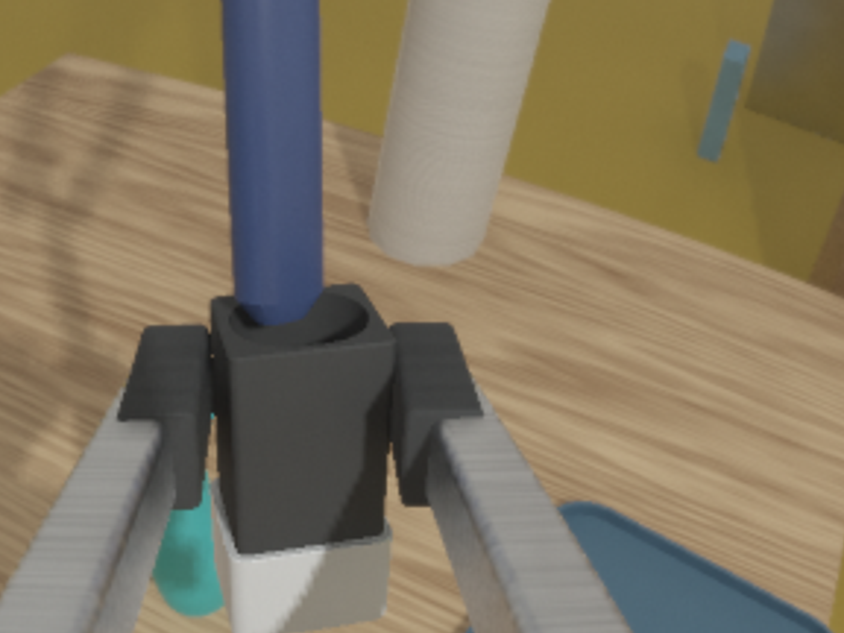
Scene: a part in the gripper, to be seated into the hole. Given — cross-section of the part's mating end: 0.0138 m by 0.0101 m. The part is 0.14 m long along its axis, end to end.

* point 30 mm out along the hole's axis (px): (300, 123)

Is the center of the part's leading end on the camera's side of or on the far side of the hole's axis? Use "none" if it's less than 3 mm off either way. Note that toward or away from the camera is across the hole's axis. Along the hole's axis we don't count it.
none
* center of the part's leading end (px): (279, 315)
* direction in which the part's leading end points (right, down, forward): [0.02, 0.90, 0.44]

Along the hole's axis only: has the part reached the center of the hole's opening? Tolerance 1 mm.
yes

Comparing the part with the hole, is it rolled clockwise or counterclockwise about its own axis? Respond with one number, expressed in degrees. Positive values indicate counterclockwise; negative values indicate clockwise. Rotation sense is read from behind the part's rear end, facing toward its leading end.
+15.5
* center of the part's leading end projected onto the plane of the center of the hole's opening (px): (279, 318)

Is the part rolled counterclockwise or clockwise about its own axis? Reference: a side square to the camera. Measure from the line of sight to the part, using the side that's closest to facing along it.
counterclockwise

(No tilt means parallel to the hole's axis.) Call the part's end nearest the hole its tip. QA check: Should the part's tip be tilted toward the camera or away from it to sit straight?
The tip should be tilted 5.2° away from the camera.

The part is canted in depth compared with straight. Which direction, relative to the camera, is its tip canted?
Toward the camera
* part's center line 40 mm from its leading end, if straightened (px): (278, 50)
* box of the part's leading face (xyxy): [252, 307, 306, 325]
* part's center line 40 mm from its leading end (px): (271, 46)
